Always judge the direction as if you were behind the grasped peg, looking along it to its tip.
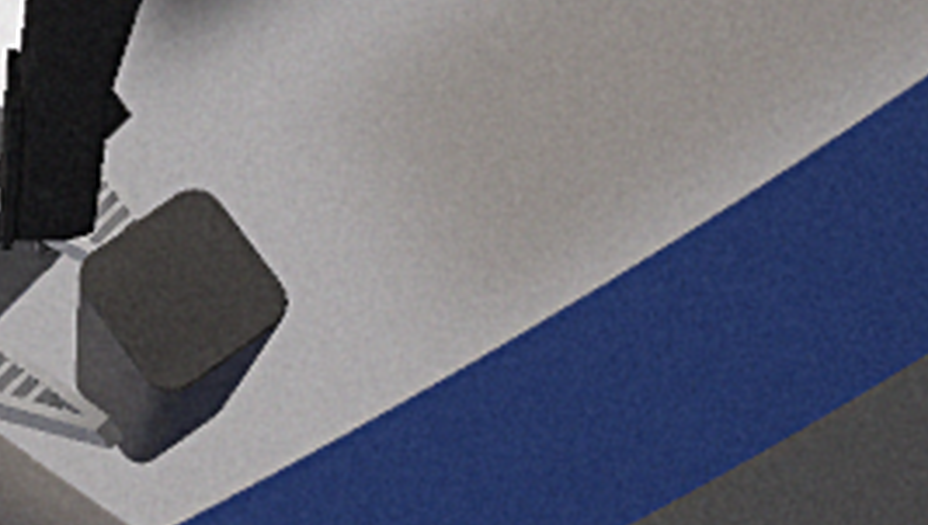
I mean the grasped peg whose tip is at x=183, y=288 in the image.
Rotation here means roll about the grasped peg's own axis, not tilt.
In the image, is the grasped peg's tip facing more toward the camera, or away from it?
Toward
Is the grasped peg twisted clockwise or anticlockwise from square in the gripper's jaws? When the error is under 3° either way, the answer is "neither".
Anticlockwise
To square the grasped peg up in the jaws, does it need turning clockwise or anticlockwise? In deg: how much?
10° clockwise
